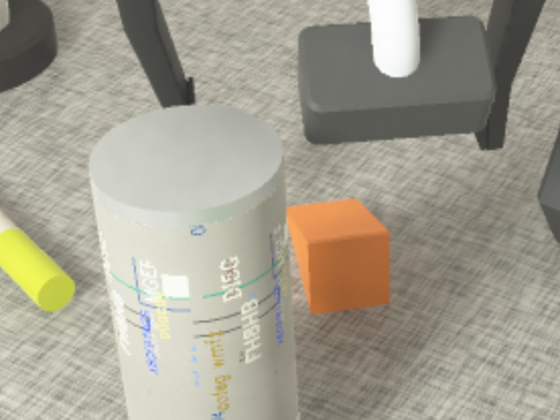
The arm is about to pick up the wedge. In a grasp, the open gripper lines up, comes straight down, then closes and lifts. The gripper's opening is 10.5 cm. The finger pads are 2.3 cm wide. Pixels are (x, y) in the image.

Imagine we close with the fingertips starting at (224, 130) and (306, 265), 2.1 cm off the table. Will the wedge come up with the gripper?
No
